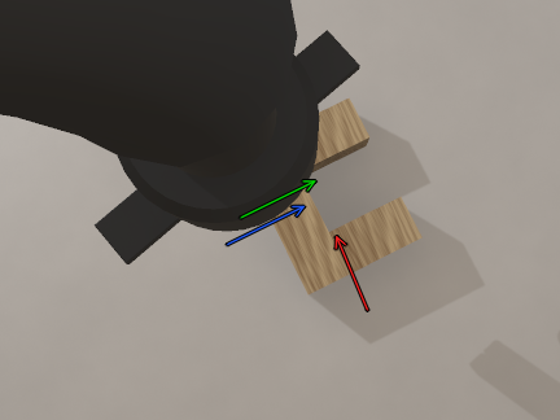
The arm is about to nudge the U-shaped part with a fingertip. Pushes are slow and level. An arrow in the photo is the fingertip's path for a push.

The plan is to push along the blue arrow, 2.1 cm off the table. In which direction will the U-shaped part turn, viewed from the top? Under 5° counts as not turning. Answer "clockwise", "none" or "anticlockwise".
none
